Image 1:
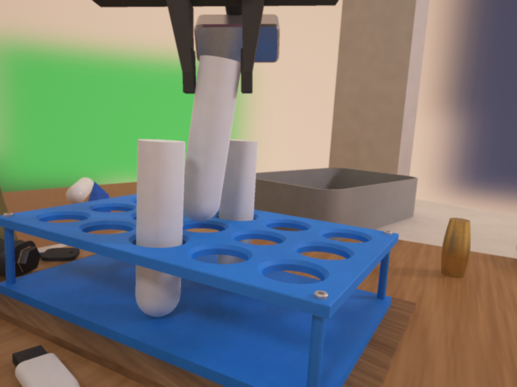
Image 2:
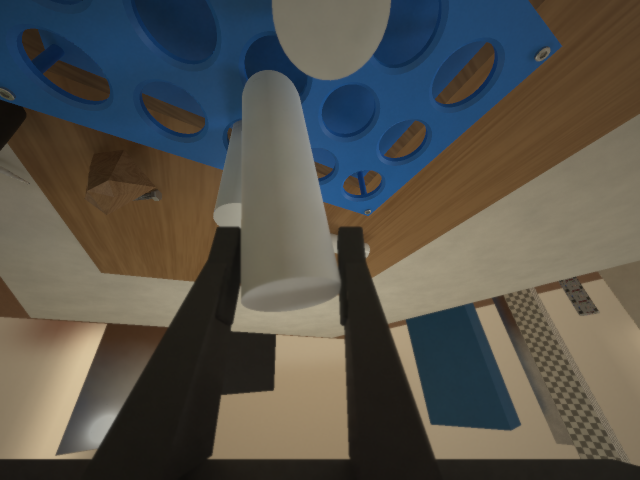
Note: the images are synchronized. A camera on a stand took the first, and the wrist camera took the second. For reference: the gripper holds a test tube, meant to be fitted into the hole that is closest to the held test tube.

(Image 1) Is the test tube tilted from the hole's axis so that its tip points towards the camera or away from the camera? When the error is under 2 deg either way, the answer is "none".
none
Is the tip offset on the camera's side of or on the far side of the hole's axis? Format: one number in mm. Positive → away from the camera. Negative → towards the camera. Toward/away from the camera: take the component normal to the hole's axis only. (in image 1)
-3
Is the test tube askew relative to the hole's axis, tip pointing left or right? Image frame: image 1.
Left
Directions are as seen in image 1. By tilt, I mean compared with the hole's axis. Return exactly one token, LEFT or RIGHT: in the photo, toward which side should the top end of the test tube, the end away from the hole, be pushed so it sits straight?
LEFT
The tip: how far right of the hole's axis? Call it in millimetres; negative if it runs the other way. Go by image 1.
-3
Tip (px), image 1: (197,220)
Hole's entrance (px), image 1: (202,225)
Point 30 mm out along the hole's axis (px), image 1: (204,176)
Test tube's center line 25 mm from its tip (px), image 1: (203,179)
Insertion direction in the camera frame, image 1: [-0.06, 0.99, 0.15]
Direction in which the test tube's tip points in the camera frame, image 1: [-0.16, 0.97, 0.16]
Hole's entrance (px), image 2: (276,76)
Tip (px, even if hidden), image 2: (270,90)
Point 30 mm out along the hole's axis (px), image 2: (273,117)
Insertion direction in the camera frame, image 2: [-0.06, -0.85, 0.52]
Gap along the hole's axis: 4 mm
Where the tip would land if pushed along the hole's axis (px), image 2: (270,85)
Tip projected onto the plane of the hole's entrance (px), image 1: (197,226)
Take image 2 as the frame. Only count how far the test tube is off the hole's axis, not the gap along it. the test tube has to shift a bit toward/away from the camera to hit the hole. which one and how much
toward, 4 mm
